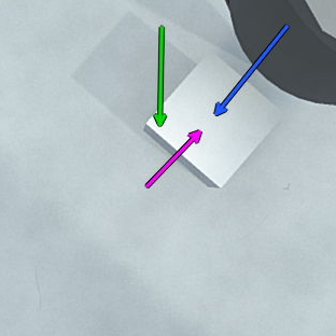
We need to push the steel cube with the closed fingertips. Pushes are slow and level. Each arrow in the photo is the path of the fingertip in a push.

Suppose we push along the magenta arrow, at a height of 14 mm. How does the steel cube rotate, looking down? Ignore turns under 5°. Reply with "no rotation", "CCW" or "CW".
no rotation
